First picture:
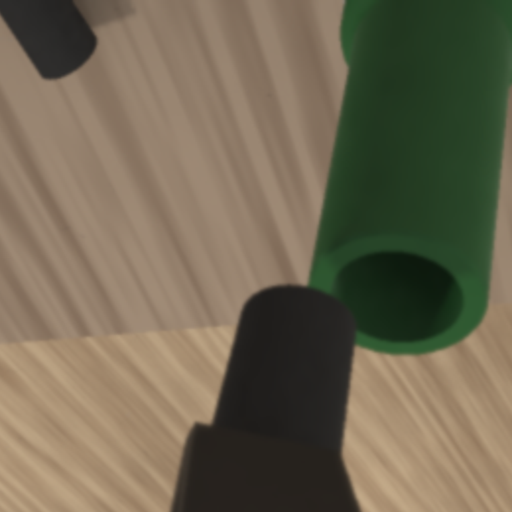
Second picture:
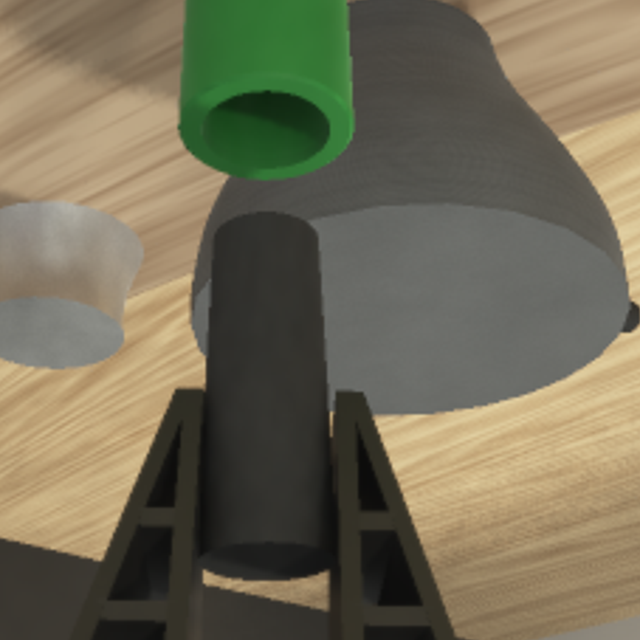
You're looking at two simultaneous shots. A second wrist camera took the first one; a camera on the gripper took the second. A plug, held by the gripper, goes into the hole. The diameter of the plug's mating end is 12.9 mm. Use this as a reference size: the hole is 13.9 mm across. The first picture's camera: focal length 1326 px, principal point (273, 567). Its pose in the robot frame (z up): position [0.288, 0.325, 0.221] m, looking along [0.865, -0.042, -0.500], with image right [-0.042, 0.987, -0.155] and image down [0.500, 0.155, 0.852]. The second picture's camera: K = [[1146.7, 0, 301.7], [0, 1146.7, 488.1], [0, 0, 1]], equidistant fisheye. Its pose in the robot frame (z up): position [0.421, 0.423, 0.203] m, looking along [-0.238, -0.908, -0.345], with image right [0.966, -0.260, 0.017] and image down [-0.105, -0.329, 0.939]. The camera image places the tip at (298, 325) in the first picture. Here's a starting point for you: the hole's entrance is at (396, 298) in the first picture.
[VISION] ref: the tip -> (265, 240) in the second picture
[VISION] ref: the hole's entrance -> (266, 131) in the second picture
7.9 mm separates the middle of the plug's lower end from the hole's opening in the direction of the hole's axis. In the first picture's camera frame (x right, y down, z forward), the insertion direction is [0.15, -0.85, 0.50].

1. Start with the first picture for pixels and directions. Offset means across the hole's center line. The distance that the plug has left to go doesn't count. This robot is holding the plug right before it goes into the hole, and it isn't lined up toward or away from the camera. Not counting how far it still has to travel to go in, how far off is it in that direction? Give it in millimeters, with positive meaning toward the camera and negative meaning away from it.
+2.6 mm
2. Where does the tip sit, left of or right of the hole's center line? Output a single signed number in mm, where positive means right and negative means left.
-9.5
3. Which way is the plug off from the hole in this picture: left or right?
left
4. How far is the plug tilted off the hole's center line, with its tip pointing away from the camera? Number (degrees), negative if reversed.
0
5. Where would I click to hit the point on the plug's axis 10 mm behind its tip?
(283, 404)
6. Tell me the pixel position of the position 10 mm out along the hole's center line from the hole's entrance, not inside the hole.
(386, 373)
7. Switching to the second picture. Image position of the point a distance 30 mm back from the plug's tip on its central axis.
(267, 493)
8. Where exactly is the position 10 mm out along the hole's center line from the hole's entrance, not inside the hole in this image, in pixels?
(266, 207)
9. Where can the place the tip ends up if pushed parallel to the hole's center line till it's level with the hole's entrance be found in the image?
(265, 183)
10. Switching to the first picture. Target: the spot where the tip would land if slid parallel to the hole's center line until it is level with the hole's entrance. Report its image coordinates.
(309, 266)
